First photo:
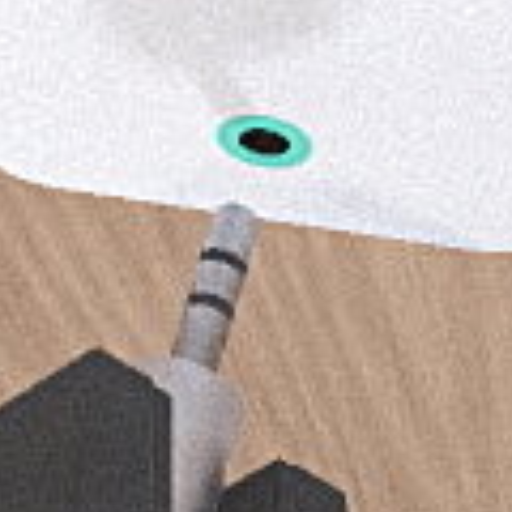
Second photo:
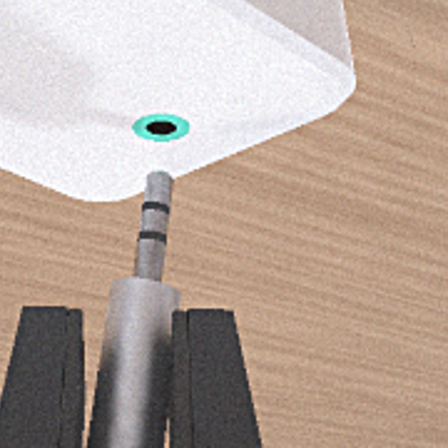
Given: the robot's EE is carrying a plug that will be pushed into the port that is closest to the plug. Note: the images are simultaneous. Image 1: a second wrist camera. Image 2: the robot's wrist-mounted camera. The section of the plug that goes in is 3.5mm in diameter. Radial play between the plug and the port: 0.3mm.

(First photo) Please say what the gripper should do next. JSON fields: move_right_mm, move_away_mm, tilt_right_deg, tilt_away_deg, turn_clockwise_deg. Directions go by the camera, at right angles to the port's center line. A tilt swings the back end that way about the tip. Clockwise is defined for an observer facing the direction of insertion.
{"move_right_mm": 1.2, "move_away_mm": -1.1, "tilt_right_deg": 7, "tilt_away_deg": 3, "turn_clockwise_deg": 0}
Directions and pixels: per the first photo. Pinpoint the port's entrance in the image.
(264, 141)
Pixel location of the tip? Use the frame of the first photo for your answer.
(238, 212)
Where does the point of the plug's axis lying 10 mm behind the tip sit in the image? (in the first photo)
(202, 335)
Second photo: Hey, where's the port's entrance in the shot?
(161, 127)
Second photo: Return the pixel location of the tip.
(160, 174)
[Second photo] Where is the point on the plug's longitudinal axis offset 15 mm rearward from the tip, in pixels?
(144, 299)
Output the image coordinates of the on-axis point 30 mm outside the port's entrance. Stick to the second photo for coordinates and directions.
(164, 386)
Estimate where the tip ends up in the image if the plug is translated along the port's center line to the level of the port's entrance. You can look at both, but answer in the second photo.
(160, 133)
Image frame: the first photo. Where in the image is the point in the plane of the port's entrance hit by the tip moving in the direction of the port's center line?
(248, 146)
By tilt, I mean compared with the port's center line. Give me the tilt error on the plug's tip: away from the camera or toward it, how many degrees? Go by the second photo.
Toward the camera, 2°
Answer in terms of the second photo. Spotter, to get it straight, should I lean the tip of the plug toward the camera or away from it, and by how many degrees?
Away from the camera, 2°
